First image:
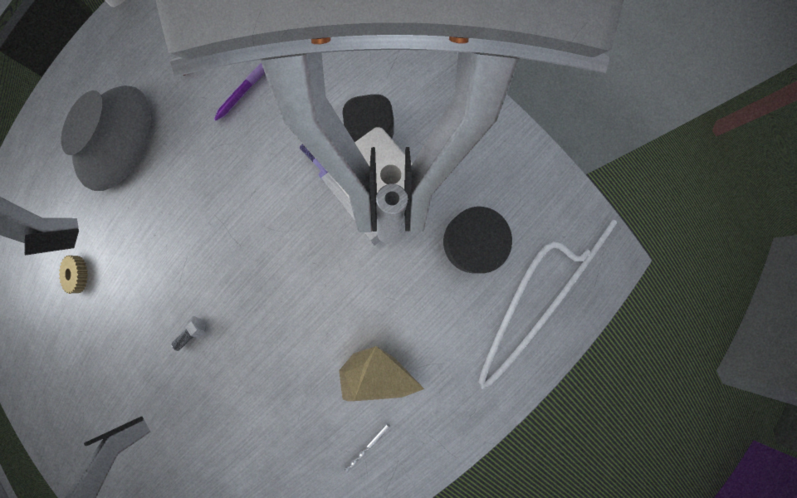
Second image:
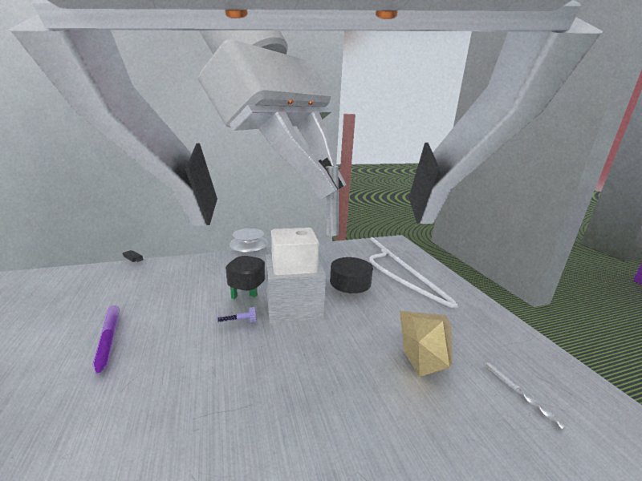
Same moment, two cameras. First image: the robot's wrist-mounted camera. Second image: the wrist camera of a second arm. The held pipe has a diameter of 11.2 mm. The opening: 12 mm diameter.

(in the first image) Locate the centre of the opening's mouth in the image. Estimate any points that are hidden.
[390, 174]
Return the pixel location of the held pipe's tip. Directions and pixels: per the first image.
[387, 233]
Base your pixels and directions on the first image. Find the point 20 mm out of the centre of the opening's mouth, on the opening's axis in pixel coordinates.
[390, 163]
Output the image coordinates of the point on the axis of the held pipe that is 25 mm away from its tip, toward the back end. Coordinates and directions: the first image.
[389, 222]
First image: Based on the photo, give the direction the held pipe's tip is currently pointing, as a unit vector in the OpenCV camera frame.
[-0.06, 0.15, 0.99]
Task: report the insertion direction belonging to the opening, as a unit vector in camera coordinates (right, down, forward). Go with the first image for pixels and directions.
[-0.02, 0.06, 1.00]
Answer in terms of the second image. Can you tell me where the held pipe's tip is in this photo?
[332, 234]
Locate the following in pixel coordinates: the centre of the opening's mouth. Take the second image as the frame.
[301, 232]
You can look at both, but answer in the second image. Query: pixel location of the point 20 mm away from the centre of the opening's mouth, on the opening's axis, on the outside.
[302, 213]
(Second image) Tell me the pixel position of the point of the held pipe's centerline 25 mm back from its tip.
[332, 207]
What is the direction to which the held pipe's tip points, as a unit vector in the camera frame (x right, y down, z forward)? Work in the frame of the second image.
[0.02, 0.94, 0.33]
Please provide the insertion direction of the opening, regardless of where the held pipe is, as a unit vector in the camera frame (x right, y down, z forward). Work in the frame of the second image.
[-0.04, 0.92, 0.40]
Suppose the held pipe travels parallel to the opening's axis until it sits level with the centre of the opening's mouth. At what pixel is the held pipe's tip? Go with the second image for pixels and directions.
[332, 240]
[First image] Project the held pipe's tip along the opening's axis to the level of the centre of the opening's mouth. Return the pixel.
[387, 234]
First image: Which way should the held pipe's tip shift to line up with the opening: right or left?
Right
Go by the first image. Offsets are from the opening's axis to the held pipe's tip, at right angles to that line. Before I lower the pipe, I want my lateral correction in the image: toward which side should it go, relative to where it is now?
The right.
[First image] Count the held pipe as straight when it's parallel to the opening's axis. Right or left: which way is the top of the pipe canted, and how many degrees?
Right, 2.0 degrees
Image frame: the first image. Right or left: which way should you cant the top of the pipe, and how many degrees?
Left, 2.0 degrees
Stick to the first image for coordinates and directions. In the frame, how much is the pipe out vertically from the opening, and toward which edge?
34.0 mm, toward the bottom edge
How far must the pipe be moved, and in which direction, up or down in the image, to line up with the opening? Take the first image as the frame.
34.0 mm up
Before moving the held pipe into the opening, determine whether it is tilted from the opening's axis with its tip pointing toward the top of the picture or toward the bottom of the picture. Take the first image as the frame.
Down
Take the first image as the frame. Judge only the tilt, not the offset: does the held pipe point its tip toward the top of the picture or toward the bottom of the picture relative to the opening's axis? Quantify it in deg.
5.2° down
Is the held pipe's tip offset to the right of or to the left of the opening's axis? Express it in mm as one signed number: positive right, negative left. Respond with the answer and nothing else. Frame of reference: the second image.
29.6
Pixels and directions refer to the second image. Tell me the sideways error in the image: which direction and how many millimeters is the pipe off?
Right, 29.6 mm
